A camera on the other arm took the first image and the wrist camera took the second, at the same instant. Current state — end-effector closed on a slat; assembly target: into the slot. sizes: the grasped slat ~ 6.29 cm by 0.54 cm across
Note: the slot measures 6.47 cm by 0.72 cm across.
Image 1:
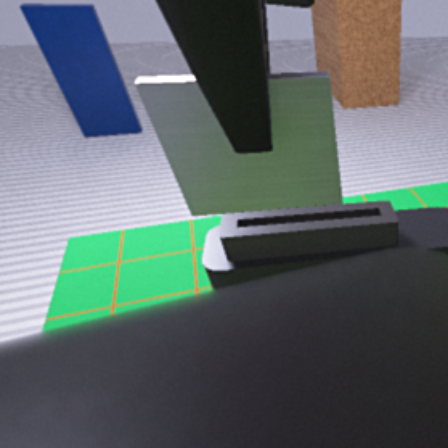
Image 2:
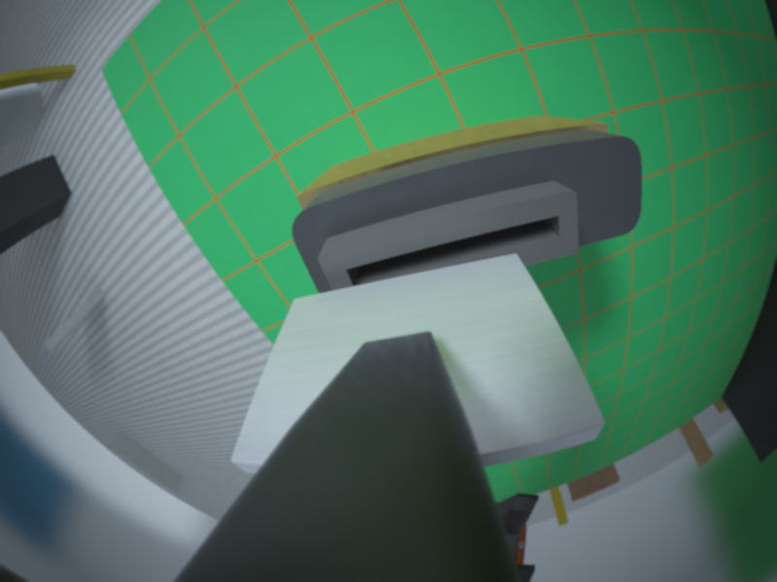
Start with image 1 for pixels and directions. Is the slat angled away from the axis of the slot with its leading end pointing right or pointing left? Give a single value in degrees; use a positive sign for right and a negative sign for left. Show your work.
Leading end at (270, 206)
20 mm back along its center line: (258, 162)
If it were straight, that would be at (260, 161)
The difference has a component of 1.9 px left
At about 2.63 px/mm, that's 1.9 / 2.63 = 0.7 mm
Its back end leans asin(0.7 / 20) = 2° that way, so its leading end points right
Final answer: 2
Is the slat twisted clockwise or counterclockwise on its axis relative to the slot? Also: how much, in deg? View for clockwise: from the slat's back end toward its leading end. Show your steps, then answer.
Across its leading end, its midline runs from (192, 213) to (342, 200)
Matched to the slot, that would run from (192, 215) to (342, 199)
So it's rolled about 2° clockwise
Final answer: 2° clockwise
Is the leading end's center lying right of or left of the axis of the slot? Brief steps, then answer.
Leading end at (270, 206), slot at (311, 217)
Gap along the axis ≈ 7.6 mm
Pushed straight in, it lands at (273, 222)
Its miss has a component of 38.5 px left
Scale that way ≈ 2.27 px/mm
Offset = 38.5 / 2.27 = 17.0 mm
Final answer: left
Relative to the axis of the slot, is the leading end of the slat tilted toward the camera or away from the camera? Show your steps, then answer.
If it were straight, the slat would be seen about 62° from end-on
It's seen about 59° from end-on
Its back end leans 62 - 59 = 3° toward the camera, so its leading end points away from the camera
Final answer: away
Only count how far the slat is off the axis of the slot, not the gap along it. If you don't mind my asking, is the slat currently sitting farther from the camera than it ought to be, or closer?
closer
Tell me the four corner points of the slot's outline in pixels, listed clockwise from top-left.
(237, 219), (379, 207), (382, 215), (236, 227)
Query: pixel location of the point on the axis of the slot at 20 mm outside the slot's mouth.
(305, 175)
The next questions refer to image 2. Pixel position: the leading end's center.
(402, 284)
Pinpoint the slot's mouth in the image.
(457, 251)
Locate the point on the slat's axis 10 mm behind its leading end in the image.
(402, 307)
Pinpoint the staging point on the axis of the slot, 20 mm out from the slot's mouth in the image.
(472, 288)
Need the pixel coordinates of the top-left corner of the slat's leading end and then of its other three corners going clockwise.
(294, 298), (516, 253), (516, 270), (302, 312)
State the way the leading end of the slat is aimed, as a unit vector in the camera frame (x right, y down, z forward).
[0.04, -0.58, 0.81]
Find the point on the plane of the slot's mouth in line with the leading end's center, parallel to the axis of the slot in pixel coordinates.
(401, 271)
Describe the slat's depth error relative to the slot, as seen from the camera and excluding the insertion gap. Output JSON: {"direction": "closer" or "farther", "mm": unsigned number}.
{"direction": "farther", "mm": 2.2}
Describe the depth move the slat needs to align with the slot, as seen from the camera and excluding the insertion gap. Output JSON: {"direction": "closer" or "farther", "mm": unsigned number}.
{"direction": "closer", "mm": 2.2}
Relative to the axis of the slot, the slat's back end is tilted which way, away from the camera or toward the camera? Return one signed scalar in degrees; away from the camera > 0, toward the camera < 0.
3
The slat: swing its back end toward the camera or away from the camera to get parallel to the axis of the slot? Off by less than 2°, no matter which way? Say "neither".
toward
